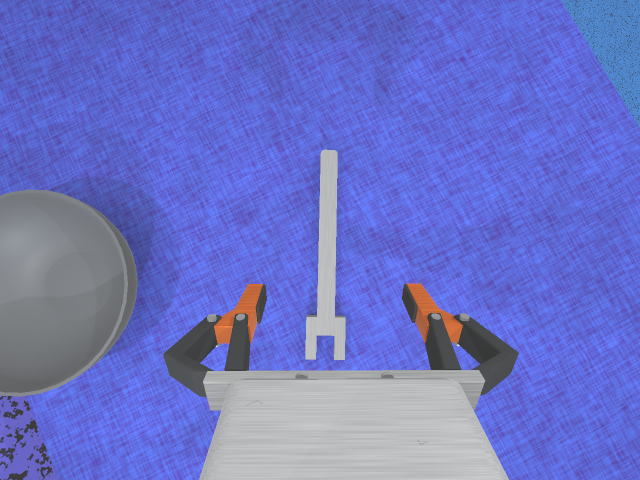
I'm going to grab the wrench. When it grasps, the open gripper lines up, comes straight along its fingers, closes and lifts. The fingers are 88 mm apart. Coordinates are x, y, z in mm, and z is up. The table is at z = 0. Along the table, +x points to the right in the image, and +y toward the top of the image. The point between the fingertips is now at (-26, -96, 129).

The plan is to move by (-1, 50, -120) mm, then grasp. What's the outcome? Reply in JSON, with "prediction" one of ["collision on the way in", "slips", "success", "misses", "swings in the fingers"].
{"prediction": "success"}

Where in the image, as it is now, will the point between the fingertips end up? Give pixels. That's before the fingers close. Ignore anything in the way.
(327, 234)
